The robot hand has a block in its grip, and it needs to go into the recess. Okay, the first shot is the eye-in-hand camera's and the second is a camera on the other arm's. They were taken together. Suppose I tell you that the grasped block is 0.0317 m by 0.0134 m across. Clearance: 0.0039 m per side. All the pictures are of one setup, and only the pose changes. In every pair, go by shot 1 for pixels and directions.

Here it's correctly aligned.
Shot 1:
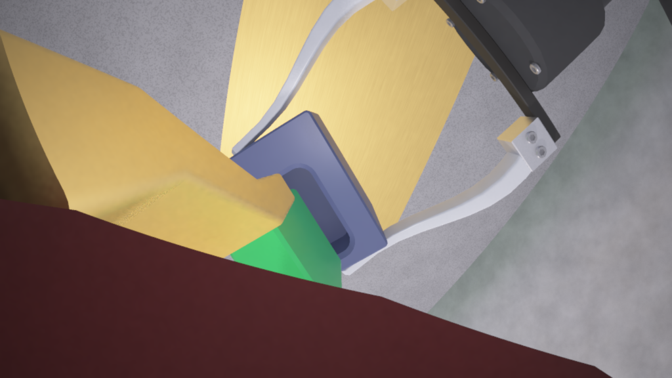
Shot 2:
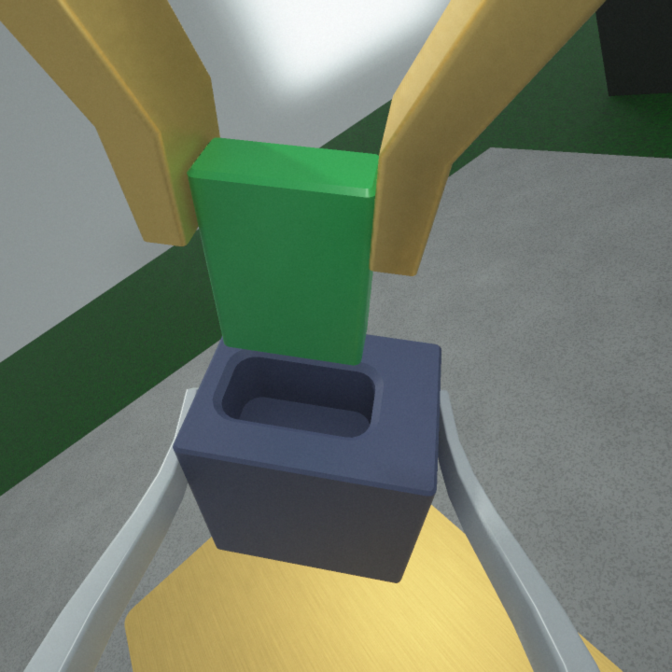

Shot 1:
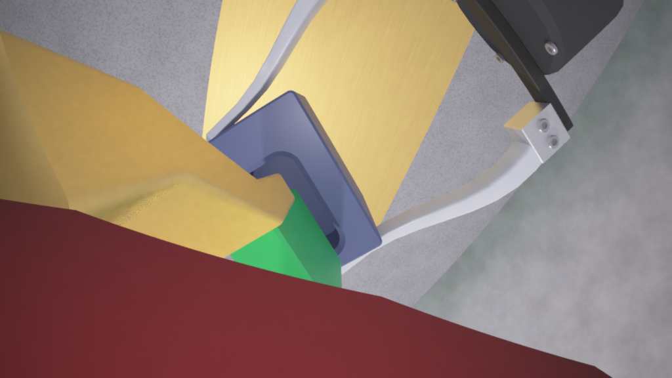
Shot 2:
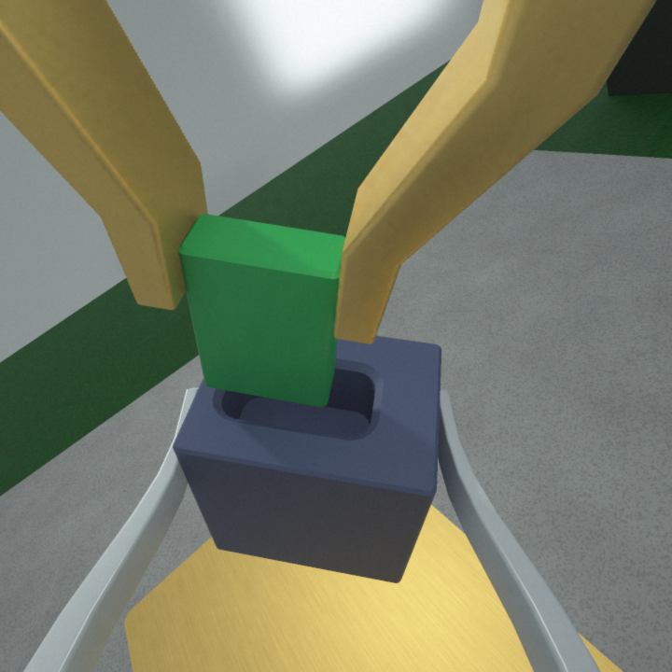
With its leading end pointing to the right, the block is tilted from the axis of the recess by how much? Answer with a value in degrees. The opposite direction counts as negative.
2

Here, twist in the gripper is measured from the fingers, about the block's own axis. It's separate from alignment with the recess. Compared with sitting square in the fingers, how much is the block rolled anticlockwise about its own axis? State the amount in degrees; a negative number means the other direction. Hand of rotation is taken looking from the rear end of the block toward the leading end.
0

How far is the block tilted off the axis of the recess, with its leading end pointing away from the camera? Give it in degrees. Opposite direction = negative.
2

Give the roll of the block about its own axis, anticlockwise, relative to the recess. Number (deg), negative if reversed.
1

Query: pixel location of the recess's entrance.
(291, 214)

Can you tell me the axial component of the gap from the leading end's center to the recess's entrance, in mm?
3.8

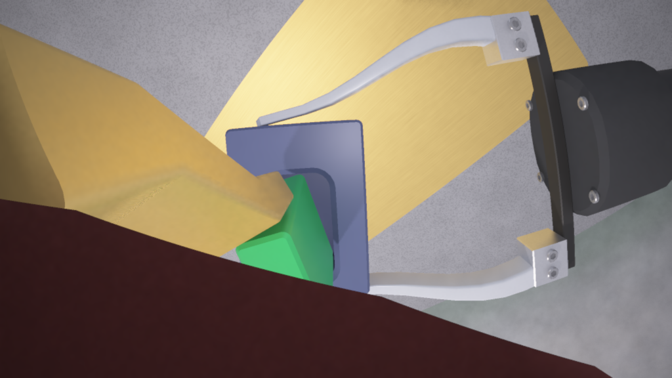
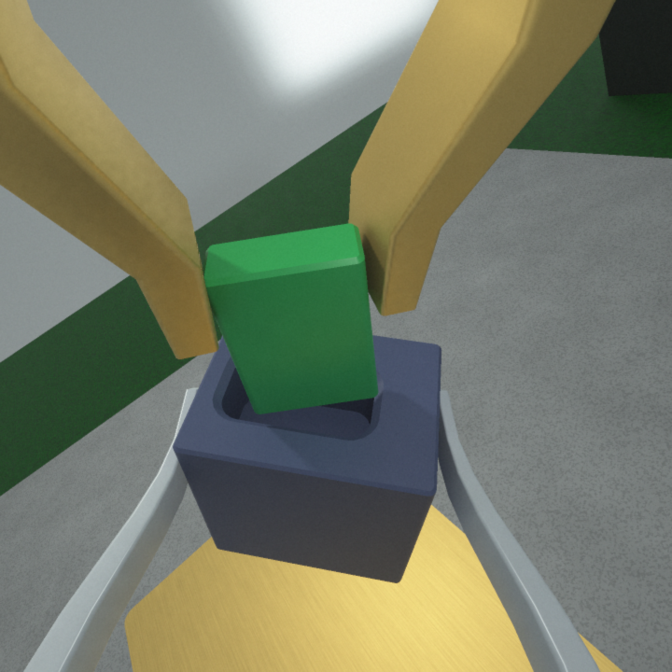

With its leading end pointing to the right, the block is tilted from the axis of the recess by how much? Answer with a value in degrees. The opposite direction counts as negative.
-3

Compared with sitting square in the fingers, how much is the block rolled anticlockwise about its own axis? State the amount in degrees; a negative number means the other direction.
-13

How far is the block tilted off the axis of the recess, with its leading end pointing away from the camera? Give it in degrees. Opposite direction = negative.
-8

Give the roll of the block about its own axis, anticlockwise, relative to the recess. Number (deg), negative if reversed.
15

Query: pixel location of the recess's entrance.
(301, 230)

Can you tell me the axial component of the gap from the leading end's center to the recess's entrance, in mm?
2.5

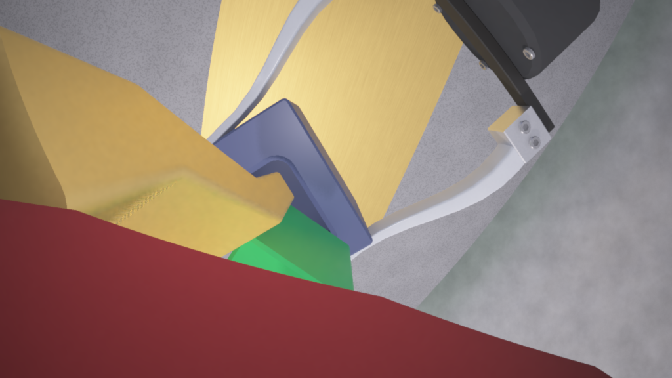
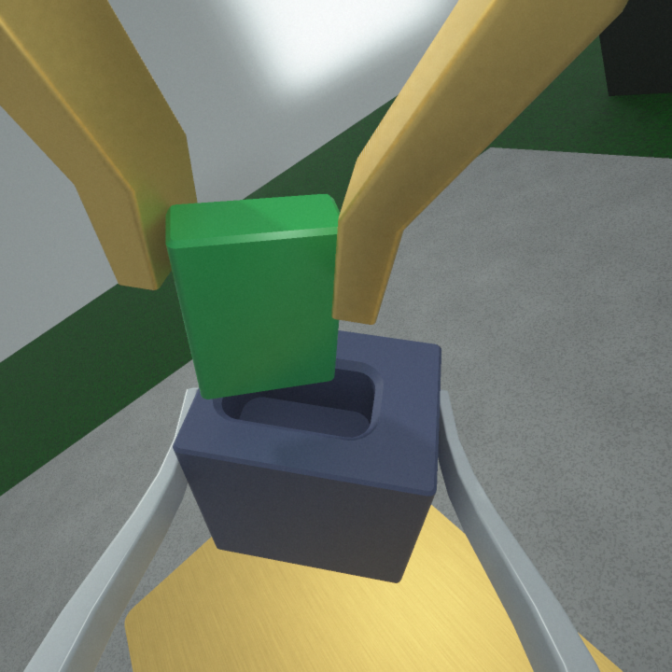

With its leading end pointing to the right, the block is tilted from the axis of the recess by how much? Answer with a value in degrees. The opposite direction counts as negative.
3

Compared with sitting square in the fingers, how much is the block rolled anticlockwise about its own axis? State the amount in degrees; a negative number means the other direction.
23

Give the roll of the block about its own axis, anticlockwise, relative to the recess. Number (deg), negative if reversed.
23

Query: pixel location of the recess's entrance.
(285, 215)

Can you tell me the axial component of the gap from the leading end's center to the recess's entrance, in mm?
10.7

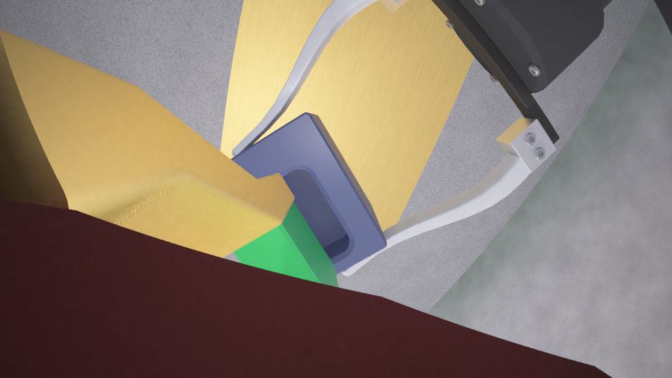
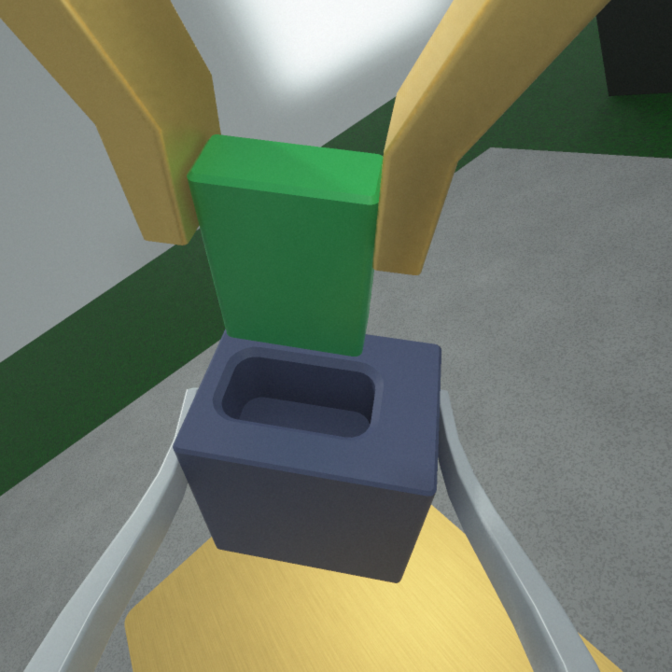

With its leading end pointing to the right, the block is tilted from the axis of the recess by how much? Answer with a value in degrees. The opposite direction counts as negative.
-3

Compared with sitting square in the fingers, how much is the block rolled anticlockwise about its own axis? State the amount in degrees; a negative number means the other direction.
0

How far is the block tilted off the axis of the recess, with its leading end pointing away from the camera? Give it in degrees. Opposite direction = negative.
5

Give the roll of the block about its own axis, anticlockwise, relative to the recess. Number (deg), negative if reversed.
0

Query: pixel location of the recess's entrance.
(307, 220)

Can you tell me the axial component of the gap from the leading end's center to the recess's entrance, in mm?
21.5

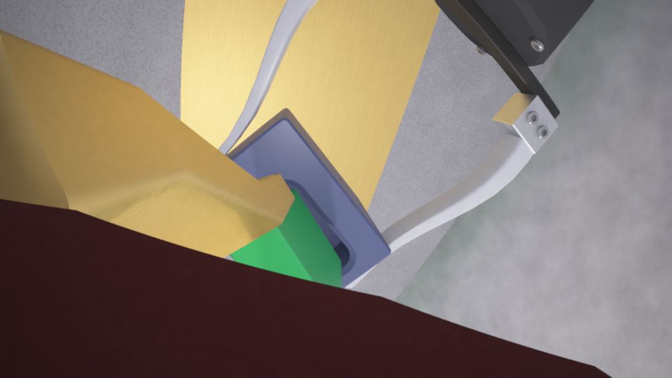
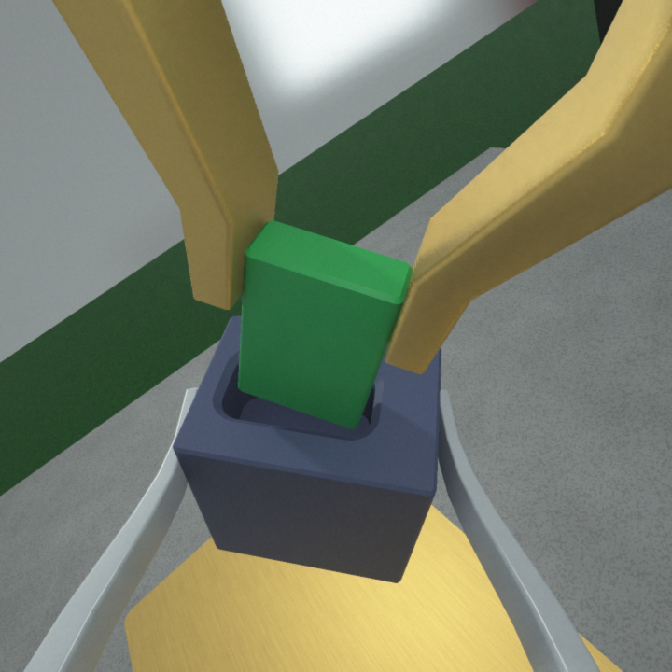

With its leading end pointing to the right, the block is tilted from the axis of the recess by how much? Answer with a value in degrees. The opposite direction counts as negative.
7

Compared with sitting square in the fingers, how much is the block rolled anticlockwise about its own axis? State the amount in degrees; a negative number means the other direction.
0

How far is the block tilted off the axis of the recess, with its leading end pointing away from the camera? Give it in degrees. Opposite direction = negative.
5

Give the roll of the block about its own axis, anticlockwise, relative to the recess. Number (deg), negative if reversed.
-6

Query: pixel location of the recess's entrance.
(300, 239)

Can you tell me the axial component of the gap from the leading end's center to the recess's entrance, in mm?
2.5
